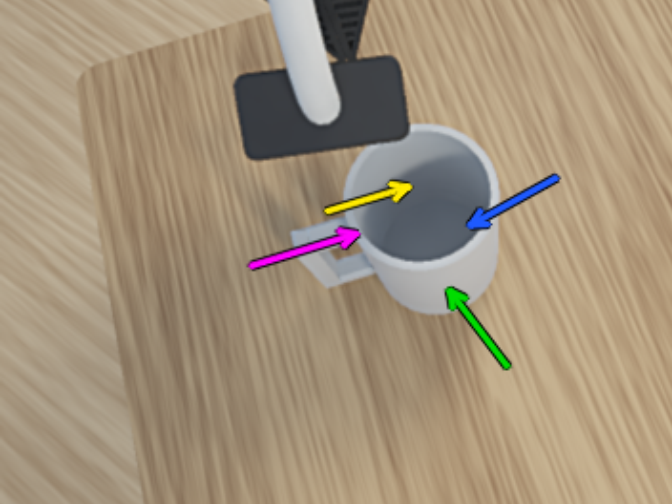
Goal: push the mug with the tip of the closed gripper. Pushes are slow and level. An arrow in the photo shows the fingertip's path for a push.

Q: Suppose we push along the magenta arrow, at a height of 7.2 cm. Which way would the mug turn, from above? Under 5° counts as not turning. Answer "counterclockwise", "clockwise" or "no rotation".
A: no rotation

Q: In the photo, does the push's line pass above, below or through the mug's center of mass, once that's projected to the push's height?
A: Through it

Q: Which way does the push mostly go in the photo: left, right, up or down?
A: right
